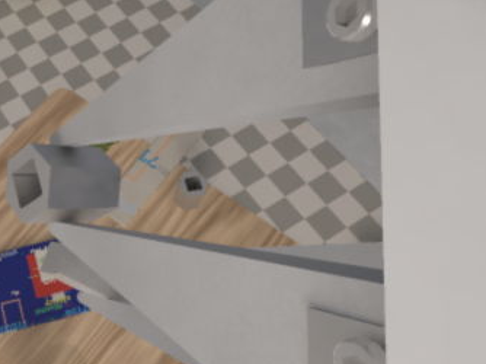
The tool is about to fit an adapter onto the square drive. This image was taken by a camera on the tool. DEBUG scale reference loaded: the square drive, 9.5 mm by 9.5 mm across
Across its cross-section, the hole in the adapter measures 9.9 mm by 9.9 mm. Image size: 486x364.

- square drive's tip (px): (53, 257)
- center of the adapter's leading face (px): (97, 184)
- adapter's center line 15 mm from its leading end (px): (55, 183)
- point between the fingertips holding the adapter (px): (56, 184)
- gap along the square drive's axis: 6.0 mm
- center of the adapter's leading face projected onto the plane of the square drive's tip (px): (112, 193)
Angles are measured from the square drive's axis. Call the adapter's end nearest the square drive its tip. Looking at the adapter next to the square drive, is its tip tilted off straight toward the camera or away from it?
Its tip is tilted off away from the camera.
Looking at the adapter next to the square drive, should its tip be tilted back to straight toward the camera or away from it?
Its tip should be tilted back toward the camera.
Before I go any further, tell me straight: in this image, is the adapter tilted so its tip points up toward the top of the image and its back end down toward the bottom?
Yes
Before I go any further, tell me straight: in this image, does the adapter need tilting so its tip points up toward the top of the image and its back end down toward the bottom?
No
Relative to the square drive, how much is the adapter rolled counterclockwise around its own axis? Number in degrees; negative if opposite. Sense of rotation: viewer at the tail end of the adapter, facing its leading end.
23
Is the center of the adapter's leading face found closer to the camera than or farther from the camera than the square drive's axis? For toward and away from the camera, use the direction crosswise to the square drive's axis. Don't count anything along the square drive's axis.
closer
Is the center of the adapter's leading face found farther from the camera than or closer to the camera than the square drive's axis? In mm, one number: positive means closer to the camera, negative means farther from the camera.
11.6
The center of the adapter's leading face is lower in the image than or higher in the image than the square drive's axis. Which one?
higher
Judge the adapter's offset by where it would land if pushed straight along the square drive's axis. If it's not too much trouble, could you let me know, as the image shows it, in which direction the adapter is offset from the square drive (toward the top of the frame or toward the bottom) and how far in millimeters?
Toward the top of the frame, 24.0 mm
